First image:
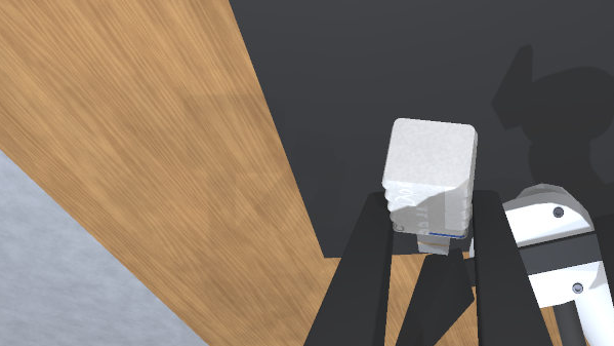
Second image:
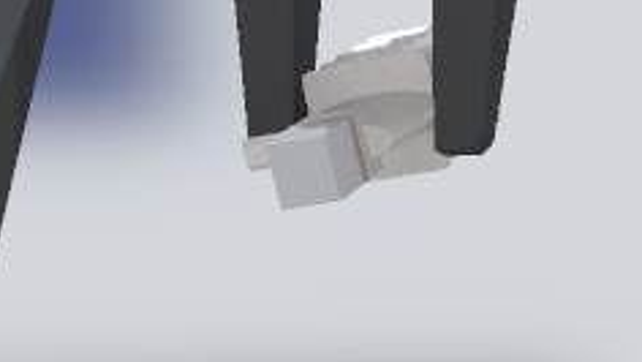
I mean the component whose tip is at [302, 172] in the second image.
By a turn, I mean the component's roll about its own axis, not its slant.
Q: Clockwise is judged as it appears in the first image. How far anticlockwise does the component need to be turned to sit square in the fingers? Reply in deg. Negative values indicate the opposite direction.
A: +7

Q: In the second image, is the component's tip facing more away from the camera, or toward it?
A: toward

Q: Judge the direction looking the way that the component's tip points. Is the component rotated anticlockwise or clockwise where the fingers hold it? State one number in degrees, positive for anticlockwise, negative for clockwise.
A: -7

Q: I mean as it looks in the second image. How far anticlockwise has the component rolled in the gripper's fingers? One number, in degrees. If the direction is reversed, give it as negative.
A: +7

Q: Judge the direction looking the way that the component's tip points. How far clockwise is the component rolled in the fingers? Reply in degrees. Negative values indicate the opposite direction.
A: +7
